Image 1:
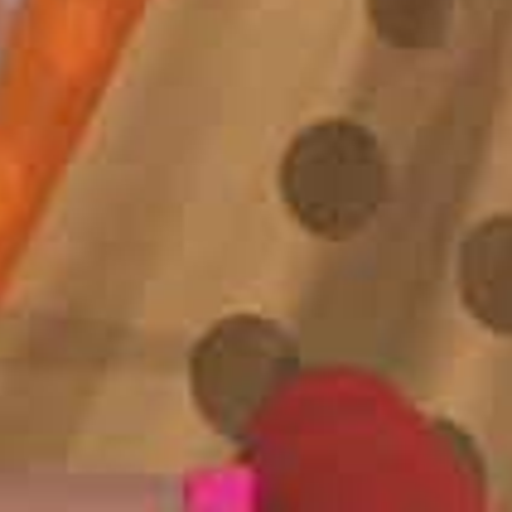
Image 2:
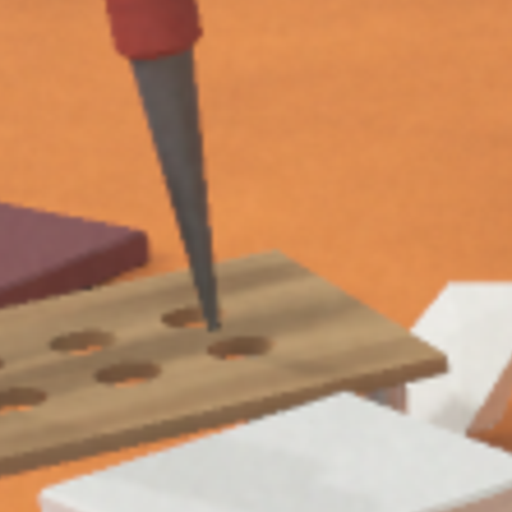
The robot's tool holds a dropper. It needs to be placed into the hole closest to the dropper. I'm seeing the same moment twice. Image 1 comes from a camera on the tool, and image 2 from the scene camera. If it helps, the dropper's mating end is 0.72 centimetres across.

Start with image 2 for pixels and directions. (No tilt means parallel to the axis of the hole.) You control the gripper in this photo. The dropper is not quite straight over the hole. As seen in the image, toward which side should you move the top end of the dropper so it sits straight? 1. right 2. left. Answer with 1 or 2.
1

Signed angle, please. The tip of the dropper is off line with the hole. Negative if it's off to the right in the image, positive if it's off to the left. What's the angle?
-5.2°

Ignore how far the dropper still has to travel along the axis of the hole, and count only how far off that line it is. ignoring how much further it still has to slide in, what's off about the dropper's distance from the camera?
it's too far

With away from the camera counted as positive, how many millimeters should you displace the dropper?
-1.3 mm

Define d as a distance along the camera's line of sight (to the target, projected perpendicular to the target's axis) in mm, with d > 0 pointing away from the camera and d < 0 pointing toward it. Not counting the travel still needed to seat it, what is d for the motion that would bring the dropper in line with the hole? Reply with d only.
-1.3

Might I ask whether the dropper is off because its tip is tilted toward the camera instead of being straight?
Yes

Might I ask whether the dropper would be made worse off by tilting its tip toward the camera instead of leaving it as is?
Yes

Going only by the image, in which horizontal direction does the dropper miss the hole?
Leftward
